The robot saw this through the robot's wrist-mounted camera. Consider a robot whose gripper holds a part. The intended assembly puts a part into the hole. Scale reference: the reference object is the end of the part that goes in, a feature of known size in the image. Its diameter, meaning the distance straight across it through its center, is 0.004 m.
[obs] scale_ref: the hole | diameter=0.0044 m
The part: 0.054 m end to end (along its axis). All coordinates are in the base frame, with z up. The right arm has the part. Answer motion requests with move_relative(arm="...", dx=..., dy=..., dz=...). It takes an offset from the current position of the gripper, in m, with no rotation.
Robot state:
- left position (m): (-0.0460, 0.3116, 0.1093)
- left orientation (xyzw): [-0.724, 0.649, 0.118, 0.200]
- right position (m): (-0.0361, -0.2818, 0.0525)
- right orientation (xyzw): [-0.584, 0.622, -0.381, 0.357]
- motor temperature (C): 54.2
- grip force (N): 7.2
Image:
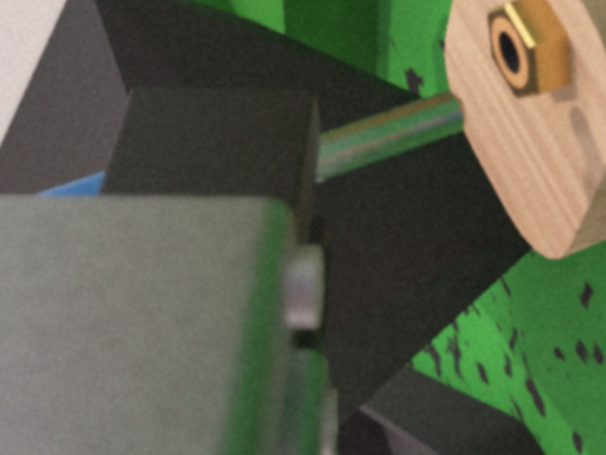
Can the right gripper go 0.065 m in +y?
move_relative(arm="right", dx=0.0000, dy=0.0650, dz=0.0000)

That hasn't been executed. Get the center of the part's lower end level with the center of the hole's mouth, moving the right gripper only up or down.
move_relative(arm="right", dx=0.0000, dy=0.0000, dz=-0.0068)
